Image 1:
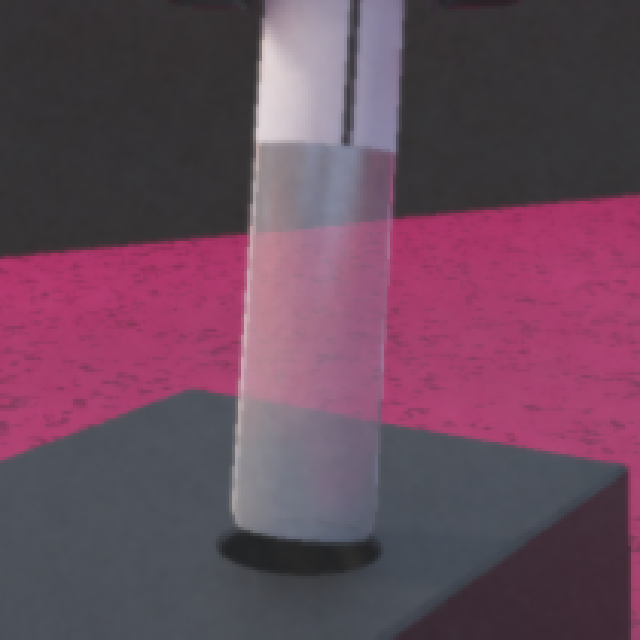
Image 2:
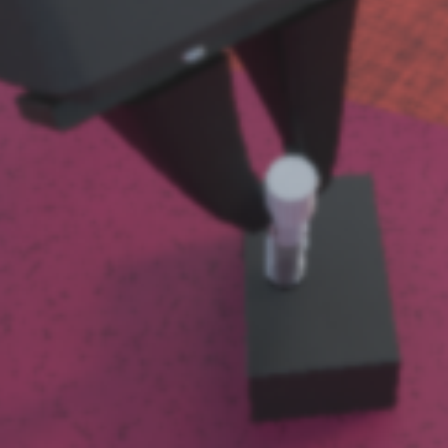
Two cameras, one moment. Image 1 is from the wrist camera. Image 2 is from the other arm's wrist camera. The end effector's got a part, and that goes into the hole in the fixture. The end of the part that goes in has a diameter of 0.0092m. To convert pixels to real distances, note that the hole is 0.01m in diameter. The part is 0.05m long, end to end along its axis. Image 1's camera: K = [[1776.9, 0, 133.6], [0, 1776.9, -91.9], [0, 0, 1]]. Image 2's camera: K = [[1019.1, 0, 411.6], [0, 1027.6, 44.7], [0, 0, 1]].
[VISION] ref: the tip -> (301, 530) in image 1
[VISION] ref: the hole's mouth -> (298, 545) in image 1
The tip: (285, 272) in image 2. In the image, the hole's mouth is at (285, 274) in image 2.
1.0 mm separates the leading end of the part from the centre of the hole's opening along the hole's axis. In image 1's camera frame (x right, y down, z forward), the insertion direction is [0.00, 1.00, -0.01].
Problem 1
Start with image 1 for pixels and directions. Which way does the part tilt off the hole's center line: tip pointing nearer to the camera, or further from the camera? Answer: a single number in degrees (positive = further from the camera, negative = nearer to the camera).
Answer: -10.9
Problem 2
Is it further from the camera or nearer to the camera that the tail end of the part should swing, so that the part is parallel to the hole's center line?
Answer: nearer
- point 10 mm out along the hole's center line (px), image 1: (298, 389)
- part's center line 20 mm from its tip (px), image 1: (321, 215)
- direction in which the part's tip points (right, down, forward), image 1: [-0.08, 0.98, -0.19]
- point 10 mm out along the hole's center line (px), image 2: (285, 251)
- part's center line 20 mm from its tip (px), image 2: (287, 237)
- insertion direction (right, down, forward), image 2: [-0.06, 0.75, 0.66]
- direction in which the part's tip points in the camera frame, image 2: [-0.13, 0.61, 0.78]
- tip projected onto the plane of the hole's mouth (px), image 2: (285, 274)
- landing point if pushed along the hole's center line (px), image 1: (301, 546)
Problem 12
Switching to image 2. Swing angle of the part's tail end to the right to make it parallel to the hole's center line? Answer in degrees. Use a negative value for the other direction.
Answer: -2.5
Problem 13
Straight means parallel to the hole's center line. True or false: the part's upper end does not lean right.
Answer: false
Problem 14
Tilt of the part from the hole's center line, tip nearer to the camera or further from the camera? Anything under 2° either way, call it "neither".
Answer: further
